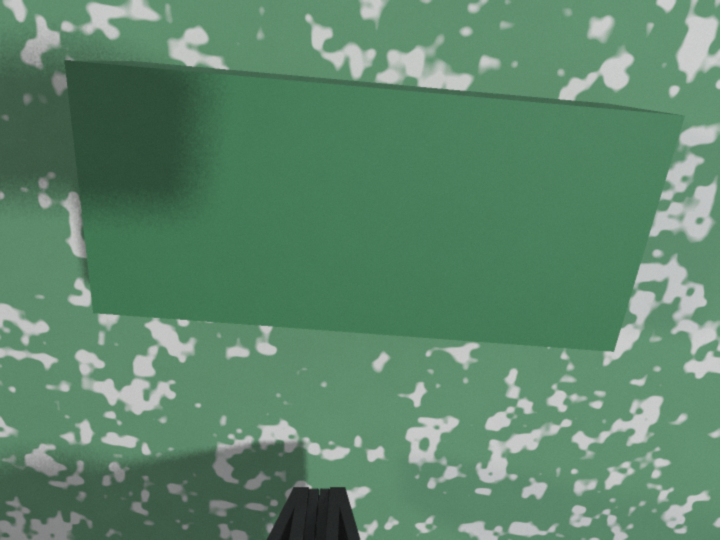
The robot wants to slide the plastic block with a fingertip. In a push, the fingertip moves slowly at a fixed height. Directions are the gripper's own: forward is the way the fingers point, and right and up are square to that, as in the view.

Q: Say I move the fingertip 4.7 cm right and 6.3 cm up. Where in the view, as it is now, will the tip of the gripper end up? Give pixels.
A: (544, 273)

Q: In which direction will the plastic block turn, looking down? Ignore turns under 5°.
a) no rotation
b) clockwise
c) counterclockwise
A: c
